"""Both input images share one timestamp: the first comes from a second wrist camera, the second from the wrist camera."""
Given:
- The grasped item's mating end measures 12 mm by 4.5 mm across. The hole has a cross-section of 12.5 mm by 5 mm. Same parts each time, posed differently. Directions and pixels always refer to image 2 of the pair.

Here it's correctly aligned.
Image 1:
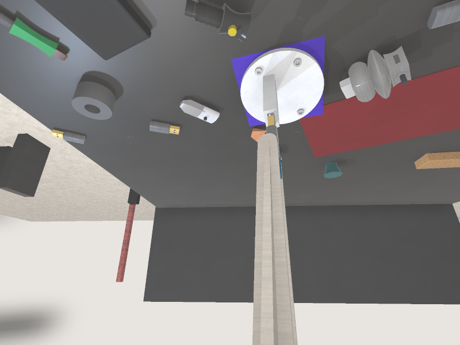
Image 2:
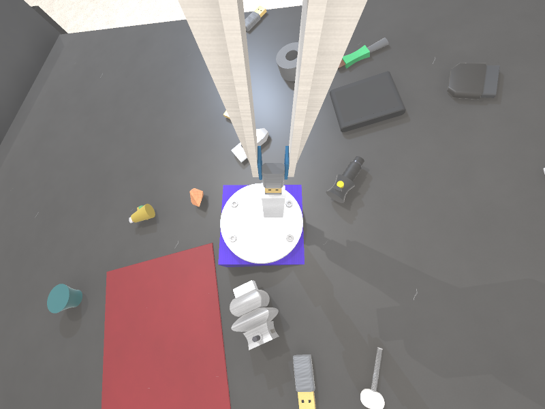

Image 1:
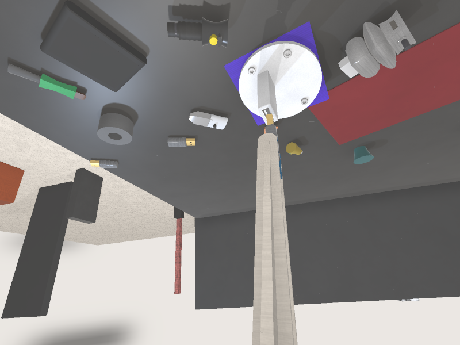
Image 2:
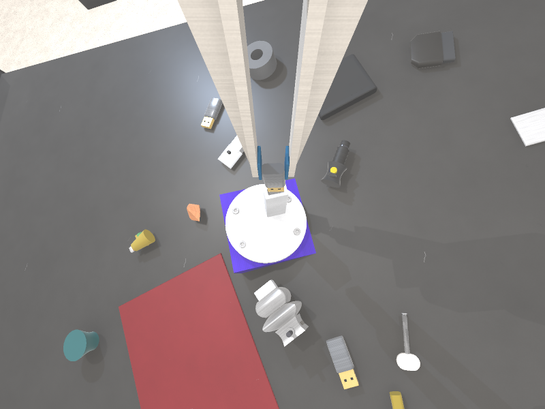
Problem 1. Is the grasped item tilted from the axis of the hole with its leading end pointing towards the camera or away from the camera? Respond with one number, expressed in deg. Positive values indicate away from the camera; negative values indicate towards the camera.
+1
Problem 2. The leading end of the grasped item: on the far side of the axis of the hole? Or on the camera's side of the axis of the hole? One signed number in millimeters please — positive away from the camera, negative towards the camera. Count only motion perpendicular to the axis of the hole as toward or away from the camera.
-1.4
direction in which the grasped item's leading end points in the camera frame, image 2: [0.07, 0.30, 0.95]

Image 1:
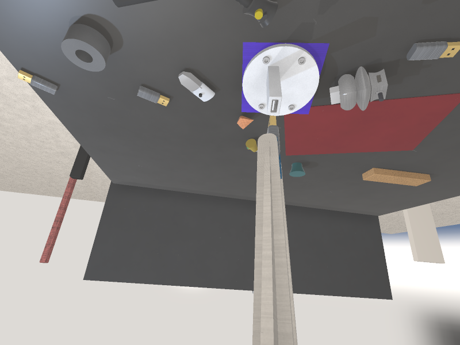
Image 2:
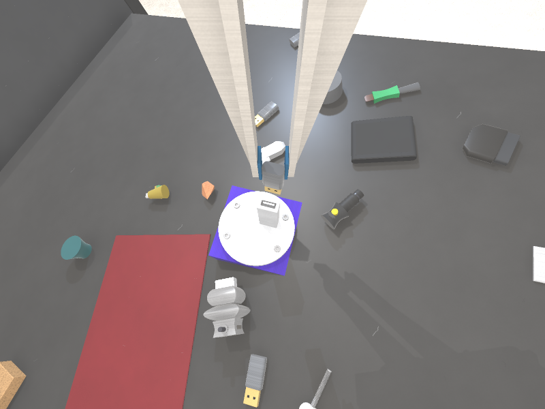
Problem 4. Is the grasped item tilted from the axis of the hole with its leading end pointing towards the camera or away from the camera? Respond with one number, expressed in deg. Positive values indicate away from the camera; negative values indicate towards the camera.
0
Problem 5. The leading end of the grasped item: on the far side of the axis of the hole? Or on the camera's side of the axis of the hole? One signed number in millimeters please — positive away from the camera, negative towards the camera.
+2.3
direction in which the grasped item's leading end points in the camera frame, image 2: [0.00, 0.33, 0.94]

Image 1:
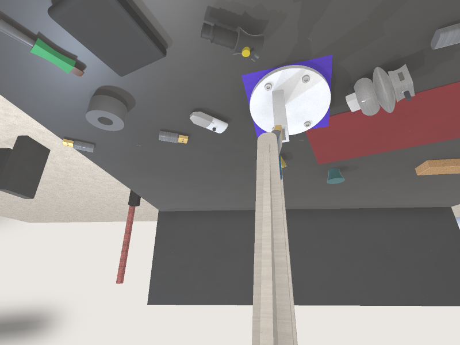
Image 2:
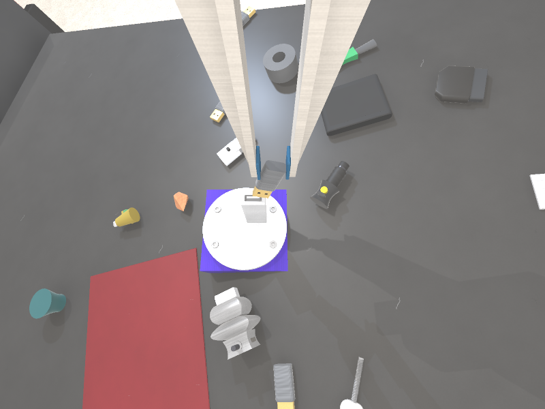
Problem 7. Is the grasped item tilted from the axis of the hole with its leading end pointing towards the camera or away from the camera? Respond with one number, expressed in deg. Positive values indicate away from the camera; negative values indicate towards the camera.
-7
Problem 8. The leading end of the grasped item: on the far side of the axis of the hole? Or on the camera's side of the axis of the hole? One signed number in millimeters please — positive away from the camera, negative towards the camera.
+0.8
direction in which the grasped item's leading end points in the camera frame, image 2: [-0.31, 0.47, 0.83]

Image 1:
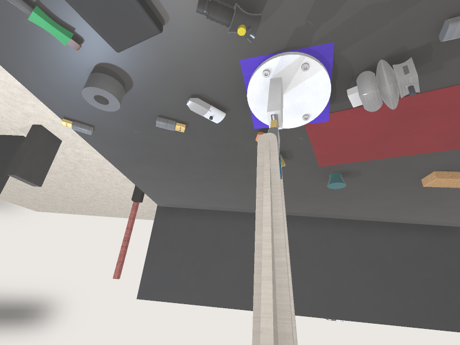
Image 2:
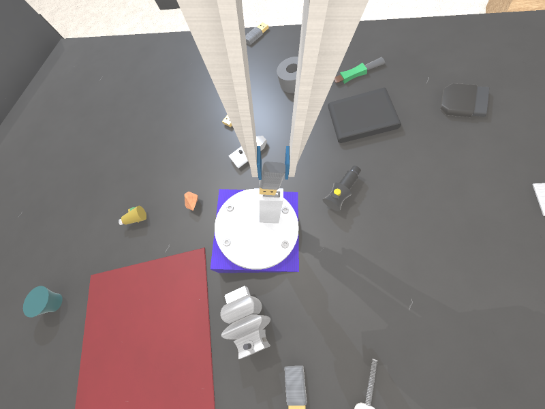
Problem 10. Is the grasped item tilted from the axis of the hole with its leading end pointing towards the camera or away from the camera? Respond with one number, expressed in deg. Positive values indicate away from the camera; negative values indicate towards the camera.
-1
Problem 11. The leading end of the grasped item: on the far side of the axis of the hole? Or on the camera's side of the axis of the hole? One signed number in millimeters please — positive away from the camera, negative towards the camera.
+0.1
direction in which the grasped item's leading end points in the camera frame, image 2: [-0.15, 0.39, 0.91]
